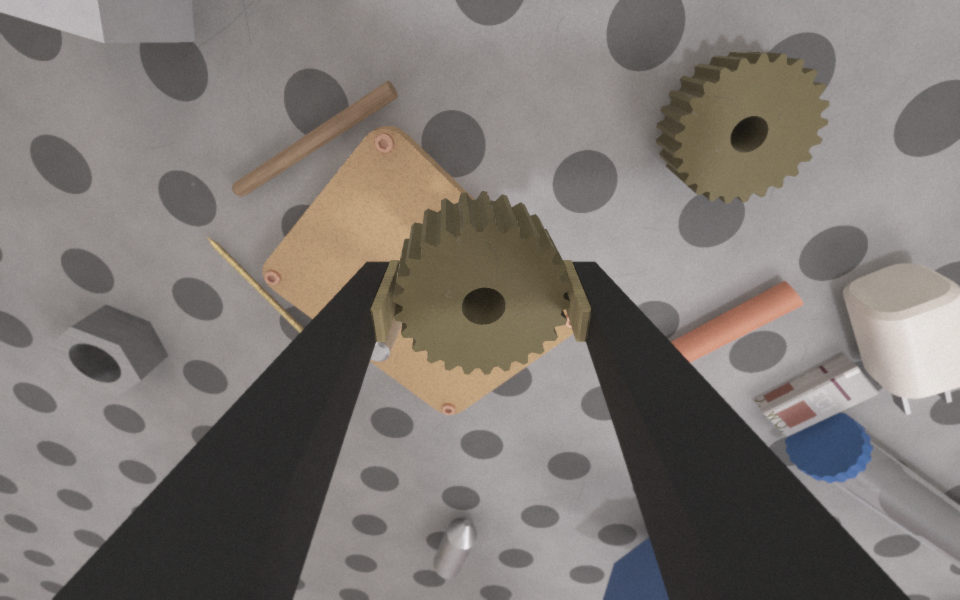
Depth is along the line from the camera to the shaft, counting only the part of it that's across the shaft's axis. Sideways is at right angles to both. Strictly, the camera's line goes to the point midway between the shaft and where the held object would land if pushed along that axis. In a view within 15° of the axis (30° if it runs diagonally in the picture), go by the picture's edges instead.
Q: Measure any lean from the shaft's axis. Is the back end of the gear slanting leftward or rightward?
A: It slants rightward.

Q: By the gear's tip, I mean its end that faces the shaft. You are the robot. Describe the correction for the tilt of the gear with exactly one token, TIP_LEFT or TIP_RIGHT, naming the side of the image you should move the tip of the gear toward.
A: TIP_RIGHT

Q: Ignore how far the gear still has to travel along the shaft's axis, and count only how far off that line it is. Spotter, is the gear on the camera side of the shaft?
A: Yes

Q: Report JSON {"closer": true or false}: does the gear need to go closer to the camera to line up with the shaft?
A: {"closer": false}

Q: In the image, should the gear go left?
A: Yes

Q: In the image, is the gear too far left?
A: No

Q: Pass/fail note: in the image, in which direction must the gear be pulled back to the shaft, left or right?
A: Left
